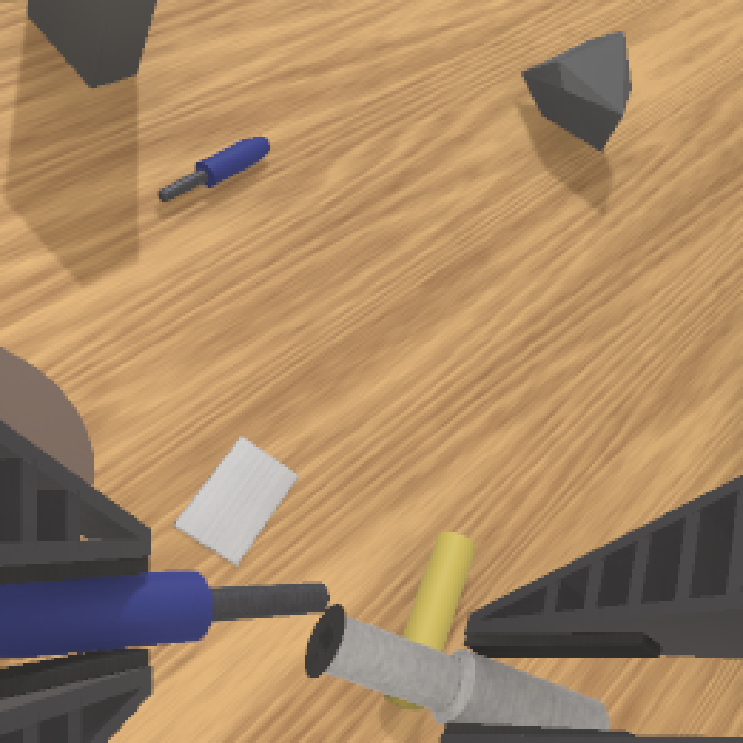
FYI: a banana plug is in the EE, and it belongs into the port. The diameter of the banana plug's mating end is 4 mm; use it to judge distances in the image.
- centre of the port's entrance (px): (325, 640)
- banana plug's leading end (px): (323, 597)
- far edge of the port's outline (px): (319, 638)
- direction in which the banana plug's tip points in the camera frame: [0.65, -0.01, 0.76]
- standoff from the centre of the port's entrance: 2.5 mm
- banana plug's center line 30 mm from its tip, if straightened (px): (87, 507)
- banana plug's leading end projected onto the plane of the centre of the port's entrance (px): (340, 603)
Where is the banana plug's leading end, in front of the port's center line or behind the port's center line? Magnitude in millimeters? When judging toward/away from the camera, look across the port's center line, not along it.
in front, 0.1 mm
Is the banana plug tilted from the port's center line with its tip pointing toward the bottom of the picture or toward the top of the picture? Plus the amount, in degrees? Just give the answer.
up, 20.4°
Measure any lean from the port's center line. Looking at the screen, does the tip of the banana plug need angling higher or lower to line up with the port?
Lower
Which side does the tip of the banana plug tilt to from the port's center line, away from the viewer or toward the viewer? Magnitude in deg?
away, 16.7°
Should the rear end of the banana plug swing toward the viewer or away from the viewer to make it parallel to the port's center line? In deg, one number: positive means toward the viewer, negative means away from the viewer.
-16.7
